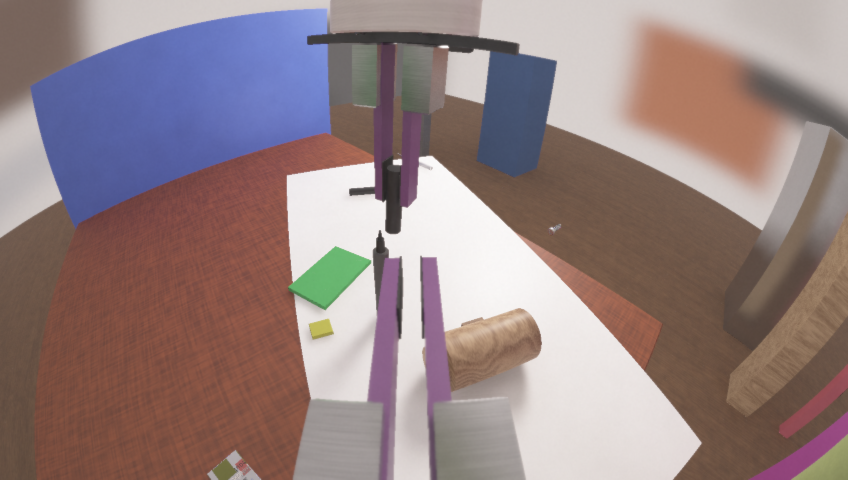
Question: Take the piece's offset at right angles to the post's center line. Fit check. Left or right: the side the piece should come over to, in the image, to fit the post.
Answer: Left

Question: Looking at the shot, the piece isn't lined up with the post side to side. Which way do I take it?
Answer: Left

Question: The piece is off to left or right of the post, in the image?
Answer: Right

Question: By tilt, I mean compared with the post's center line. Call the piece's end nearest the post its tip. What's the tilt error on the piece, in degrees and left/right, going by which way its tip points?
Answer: 2.1° left

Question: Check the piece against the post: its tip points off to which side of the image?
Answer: Left

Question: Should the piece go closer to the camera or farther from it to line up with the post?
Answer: Farther
